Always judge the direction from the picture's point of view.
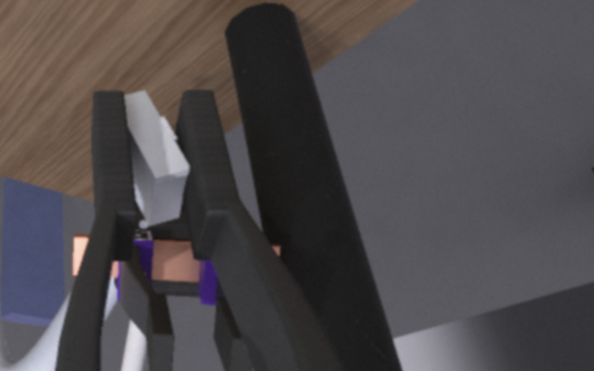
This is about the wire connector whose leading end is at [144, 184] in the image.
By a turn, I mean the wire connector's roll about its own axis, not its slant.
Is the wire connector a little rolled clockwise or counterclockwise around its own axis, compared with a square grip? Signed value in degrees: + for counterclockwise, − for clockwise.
17
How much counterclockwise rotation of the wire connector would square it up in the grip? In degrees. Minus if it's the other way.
-17
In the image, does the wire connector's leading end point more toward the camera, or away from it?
Away
